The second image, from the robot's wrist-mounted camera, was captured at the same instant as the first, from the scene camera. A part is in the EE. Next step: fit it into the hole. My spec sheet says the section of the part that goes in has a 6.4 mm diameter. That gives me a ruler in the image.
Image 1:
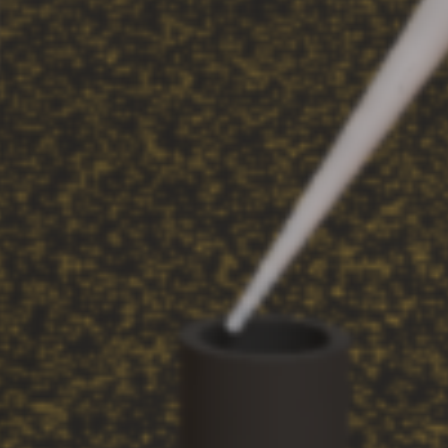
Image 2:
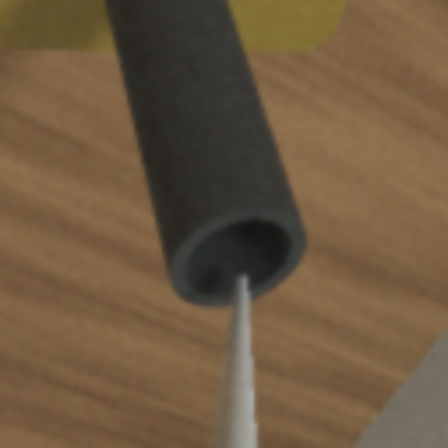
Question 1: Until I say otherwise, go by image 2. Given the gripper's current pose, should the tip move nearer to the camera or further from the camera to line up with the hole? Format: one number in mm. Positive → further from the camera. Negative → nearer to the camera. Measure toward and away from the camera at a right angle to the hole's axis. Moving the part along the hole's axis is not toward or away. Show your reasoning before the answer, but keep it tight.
Image 2: tip at (241, 281), hole at (239, 258)
Image 1: tip at (231, 328), hole at (265, 336)
Let g be the gap along the axis, d the offset away from image 2's camera, and s the offset to the right in image 2
s ≈ -0.4 mm
In image 2 it looks 2.2 mm out along the axis: 0.82 g + 0.57 d = 2.2
In image 1 it looks -3.1 mm across the axis (right is positive): -0.99 d - 0.16 s = -3.1
Solving: g = 0.5 mm, d = 3.2 mm
Answer: -3.2

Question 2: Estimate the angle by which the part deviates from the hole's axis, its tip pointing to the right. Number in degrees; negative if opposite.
9

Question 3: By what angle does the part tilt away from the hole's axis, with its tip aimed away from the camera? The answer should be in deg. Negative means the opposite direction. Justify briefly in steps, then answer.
If it were straight, the part would be seen about 56° from end-on
It's seen about 26° from end-on
Its tail end leans 56 - 26 = 30° nearer to the camera, so its tip points further from the camera
Answer: 30
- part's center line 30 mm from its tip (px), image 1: (412, 60)
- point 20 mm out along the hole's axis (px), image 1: (270, 127)
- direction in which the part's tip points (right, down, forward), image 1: [-0.53, 0.82, 0.21]
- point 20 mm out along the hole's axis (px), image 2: (288, 432)
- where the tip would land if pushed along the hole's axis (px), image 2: (240, 277)
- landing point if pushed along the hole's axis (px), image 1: (231, 333)
